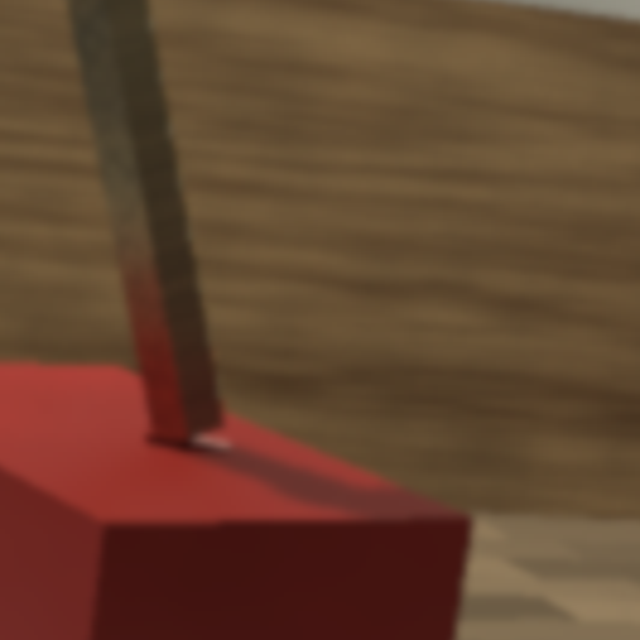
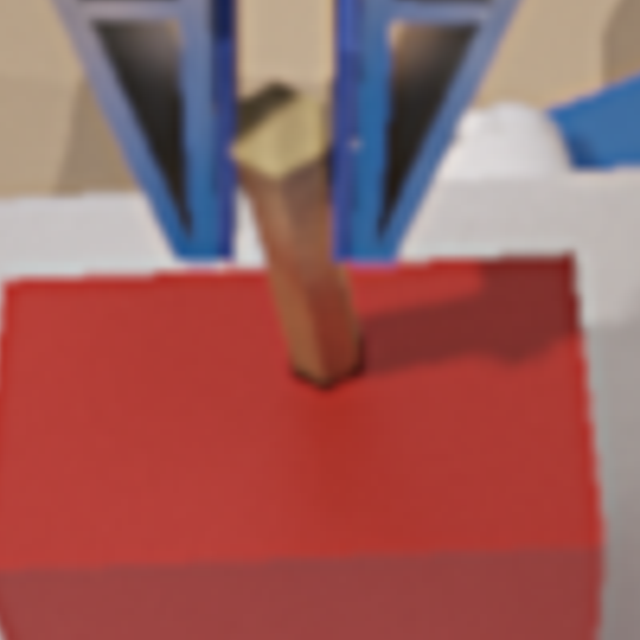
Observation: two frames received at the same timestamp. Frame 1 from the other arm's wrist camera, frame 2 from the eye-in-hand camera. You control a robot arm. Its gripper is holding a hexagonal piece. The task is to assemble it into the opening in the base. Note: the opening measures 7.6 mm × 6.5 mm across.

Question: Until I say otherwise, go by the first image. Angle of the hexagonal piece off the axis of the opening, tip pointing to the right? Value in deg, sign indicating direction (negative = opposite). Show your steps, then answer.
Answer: Tip at [188, 424]
30 mm back along its center line: [122, 73]
If it were straight, that would be at [234, 62]
The difference has a component of 108.4 px to the left
At about 12.57 px/mm, that's 108.4 / 12.57 = 8.6 mm
Its top leans asin(8.6 / 30) = 17° that way, so its tip points to the right
Final answer: 17

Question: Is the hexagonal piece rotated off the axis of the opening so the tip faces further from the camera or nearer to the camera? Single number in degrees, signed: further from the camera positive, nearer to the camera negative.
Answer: 11

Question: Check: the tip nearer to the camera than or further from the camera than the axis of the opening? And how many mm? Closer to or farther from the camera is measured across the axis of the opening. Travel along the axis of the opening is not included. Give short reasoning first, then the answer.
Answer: The first image: tip at [188, 424], opening at [188, 443]
The second image: tip at [325, 349], opening at [326, 356]
Let g be the gap along the axis, d the offset away from the first image's camera, and s the offset to the right in the first image
s ≈ -0.1 mm
In the first image it looks 1.5 mm out along the axis: 0.98 g + 0.19 d = 1.5
In the second image it looks 0.0 mm across the axis (right is positive): -0.8 d + 0.6 s = 0.0
Solving: g = 1.5 mm, d = -0.1 mm
Final answer: Nearer, 0.1 mm
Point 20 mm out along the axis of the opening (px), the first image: [218, 205]
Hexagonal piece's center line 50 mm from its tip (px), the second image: [290, 189]
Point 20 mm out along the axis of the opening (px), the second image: [311, 233]
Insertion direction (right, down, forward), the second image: [0.07, 0.62, 0.78]
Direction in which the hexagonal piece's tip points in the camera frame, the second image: [0.06, 0.31, 0.95]
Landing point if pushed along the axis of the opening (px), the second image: [327, 358]
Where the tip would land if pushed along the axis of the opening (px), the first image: [186, 443]

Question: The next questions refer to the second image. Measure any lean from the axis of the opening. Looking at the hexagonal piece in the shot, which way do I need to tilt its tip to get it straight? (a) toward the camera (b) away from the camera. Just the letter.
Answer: a
